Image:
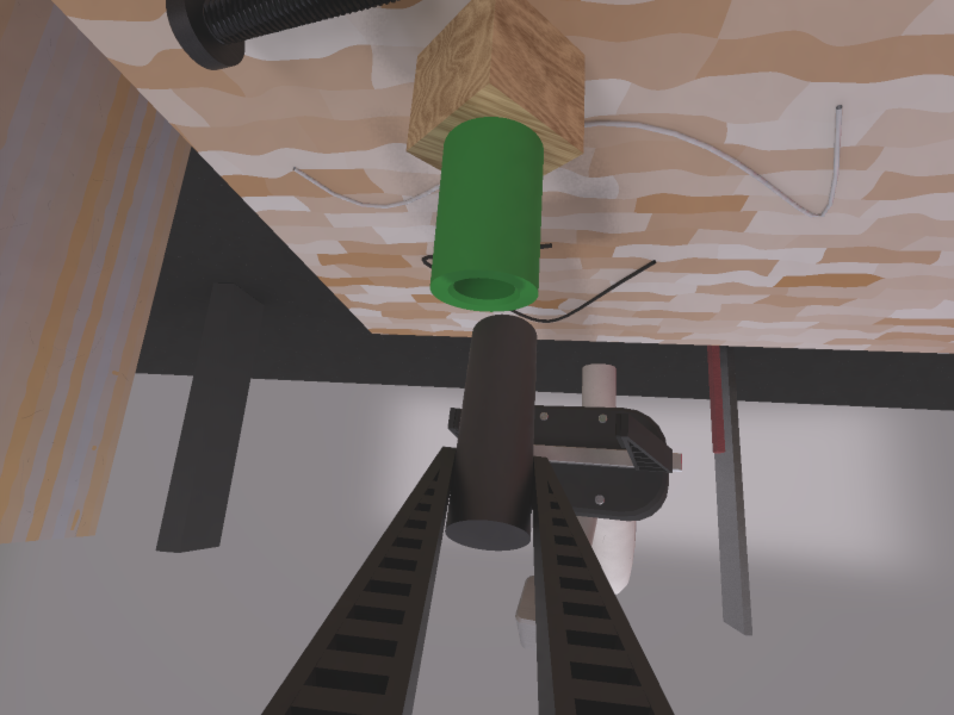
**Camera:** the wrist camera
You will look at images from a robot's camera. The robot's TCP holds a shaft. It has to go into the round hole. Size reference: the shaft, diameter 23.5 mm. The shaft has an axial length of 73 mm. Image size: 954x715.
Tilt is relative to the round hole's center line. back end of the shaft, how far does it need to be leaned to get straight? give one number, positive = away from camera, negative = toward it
+23°
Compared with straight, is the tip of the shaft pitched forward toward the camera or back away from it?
The tip is pitched back away from the camera.
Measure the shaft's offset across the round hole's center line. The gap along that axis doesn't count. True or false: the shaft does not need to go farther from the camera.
False
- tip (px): (504, 336)
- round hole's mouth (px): (483, 292)
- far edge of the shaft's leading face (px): (502, 356)
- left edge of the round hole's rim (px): (453, 291)
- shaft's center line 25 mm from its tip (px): (499, 393)
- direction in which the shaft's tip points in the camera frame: [0.10, -0.78, 0.62]
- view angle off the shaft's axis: 49°
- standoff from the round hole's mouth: 19.3 mm
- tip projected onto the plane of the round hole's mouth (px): (507, 287)
